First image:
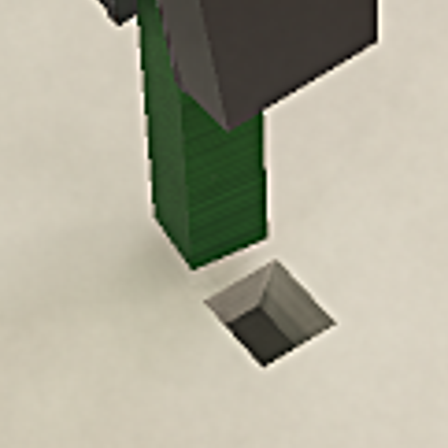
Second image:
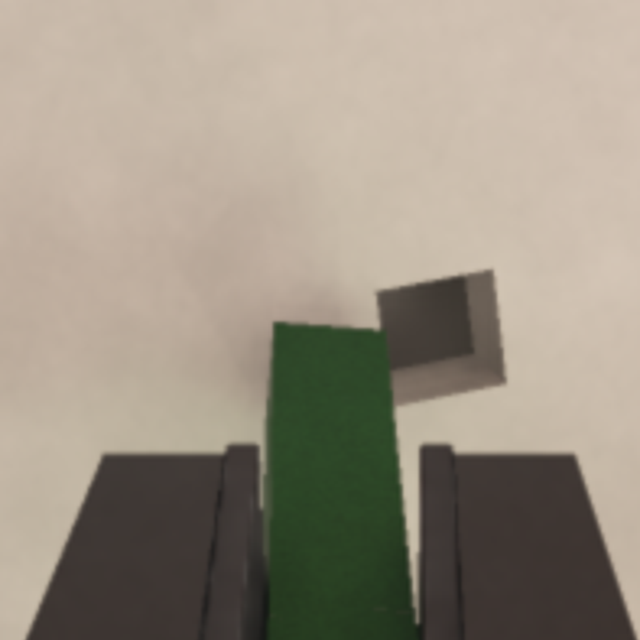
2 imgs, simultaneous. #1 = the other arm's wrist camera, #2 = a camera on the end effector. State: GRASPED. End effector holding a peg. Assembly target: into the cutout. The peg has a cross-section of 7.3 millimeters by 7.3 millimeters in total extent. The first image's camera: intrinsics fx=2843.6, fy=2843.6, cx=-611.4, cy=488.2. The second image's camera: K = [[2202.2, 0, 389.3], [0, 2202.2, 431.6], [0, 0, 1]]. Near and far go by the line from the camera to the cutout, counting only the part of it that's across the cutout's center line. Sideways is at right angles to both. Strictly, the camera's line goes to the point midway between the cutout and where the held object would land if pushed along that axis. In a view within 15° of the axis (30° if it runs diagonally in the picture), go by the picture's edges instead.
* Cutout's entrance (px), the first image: (269, 312)
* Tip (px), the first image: (210, 227)
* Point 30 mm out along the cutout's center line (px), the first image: (347, 112)
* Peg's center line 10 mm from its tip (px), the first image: (205, 152)
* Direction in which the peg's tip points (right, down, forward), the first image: [0.26, 0.57, 0.78]
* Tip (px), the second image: (325, 377)
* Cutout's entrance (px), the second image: (442, 338)
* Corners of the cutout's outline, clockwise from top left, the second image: (375, 291), (493, 268), (506, 384), (390, 407)
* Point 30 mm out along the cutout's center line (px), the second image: (590, 480)
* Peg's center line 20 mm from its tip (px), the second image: (330, 518)
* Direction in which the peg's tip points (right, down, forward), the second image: [-0.04, -0.42, 0.90]
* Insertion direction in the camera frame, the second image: [-0.25, -0.30, 0.92]
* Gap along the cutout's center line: 2.7 mm
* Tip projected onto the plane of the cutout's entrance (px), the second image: (315, 365)
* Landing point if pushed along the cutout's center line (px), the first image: (204, 244)
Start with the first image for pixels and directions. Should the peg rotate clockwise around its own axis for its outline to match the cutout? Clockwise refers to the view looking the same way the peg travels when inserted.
No
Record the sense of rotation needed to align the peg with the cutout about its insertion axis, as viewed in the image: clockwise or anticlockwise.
anticlockwise
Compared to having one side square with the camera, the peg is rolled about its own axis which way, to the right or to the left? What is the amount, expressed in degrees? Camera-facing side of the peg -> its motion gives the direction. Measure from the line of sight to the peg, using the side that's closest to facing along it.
25 degrees right
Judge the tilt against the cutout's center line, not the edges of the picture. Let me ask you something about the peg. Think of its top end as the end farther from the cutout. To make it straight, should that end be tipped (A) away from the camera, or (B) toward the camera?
B
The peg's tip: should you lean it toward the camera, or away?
away
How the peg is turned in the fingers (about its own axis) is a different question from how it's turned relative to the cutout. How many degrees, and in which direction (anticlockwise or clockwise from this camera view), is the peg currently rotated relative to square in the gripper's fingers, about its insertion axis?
6°, clockwise
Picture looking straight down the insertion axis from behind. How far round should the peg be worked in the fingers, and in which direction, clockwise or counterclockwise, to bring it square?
6° counterclockwise
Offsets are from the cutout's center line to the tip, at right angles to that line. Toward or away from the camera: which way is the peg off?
Away from the camera
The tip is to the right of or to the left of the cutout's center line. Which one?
Left
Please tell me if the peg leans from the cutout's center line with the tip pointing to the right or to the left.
Right
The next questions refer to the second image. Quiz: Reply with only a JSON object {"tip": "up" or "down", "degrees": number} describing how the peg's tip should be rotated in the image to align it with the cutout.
{"tip": "down", "degrees": 7}
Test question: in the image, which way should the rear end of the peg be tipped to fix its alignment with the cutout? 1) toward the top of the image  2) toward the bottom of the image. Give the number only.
1
